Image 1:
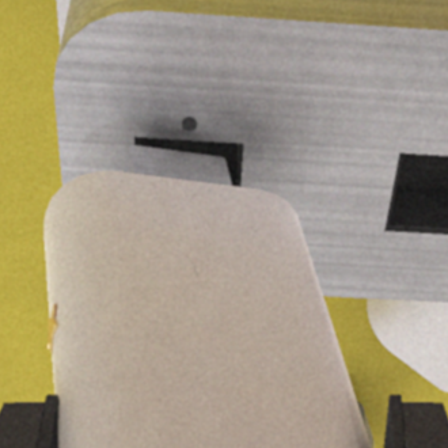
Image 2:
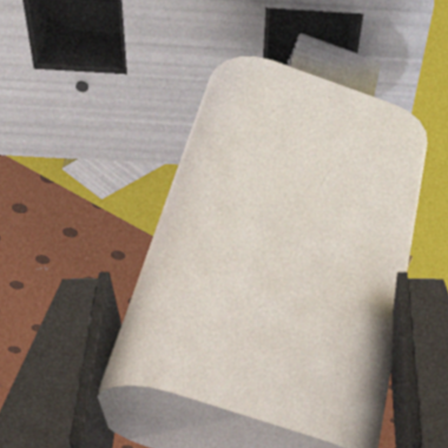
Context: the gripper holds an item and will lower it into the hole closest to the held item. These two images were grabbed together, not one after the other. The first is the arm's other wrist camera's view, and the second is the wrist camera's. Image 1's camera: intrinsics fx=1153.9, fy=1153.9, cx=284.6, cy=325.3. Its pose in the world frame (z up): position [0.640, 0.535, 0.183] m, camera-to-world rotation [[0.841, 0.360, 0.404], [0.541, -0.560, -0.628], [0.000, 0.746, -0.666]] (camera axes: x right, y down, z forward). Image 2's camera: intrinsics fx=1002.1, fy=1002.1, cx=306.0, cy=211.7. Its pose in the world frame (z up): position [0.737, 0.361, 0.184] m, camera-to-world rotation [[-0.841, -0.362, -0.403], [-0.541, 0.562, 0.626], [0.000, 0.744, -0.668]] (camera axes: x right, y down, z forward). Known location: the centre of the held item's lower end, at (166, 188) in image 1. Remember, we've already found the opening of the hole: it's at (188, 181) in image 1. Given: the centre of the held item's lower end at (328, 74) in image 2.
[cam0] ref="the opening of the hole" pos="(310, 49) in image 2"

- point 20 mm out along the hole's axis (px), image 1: (179, 288)
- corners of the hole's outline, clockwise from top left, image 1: (139, 140), (238, 146), (234, 219), (140, 213)
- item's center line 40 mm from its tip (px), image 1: (209, 410)
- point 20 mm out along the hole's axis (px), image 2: (311, 141)
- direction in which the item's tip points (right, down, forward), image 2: [0.19, -0.78, 0.60]
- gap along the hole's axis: 3.6 mm
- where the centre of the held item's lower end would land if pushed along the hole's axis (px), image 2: (327, 59)
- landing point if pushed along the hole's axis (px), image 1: (168, 170)

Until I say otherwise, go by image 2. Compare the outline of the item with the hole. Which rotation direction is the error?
Clockwise

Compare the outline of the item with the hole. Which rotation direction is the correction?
Counterclockwise

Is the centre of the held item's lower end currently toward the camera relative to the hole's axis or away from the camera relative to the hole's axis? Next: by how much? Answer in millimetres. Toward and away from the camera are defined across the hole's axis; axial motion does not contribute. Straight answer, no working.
away, 2.0 mm

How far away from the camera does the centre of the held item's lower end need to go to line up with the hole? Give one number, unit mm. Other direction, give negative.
-2.0

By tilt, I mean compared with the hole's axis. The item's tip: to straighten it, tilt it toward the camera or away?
Away, by 4°.

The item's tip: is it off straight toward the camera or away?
Toward, by 4°.

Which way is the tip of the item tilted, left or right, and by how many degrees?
Right, 11 degrees

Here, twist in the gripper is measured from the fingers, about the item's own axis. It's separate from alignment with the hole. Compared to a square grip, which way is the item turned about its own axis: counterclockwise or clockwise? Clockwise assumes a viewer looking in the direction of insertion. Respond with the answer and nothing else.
clockwise
